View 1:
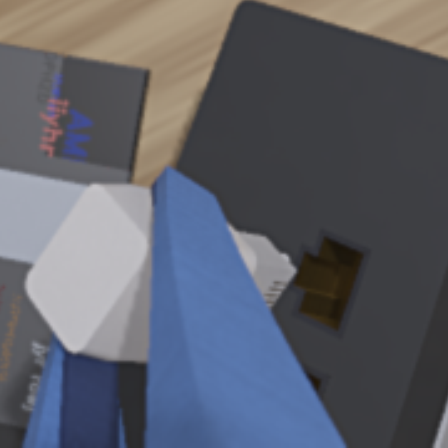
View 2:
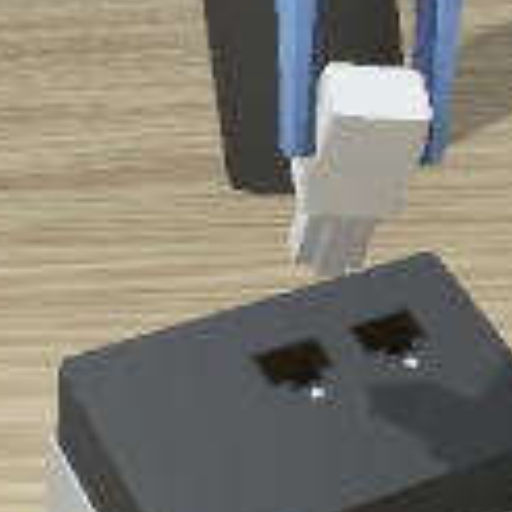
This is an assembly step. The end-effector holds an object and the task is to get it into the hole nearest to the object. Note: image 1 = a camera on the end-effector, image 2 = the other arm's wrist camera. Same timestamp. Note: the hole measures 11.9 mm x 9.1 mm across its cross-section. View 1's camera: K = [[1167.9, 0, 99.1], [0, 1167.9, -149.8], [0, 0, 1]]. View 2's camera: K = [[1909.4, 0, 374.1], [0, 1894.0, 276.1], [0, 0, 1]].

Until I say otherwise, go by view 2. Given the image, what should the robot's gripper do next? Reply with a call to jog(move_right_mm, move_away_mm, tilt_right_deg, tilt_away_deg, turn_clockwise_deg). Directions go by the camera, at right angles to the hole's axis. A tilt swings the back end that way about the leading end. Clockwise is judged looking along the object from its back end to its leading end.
jog(-2.1, -2.3, -6, 2, -19)
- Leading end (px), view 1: (257, 287)
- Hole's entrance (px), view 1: (331, 282)
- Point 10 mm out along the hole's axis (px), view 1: (304, 275)
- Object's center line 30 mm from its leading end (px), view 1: (122, 270)
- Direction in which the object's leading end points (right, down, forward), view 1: [0.62, 0.33, 0.71]
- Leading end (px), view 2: (324, 252)
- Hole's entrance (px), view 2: (293, 361)
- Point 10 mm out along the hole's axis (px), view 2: (300, 322)
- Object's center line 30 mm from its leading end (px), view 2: (367, 124)
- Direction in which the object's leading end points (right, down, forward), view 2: [-0.24, 0.67, 0.71]
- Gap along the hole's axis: 25.0 mm
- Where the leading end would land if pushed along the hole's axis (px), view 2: (307, 353)
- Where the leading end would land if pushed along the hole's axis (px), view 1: (328, 304)
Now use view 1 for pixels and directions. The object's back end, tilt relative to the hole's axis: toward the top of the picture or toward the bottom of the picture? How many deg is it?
Down, 3°
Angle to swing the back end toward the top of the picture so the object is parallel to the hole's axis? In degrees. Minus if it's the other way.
3
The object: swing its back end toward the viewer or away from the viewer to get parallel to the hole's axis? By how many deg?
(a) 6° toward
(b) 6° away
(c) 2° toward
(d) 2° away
a
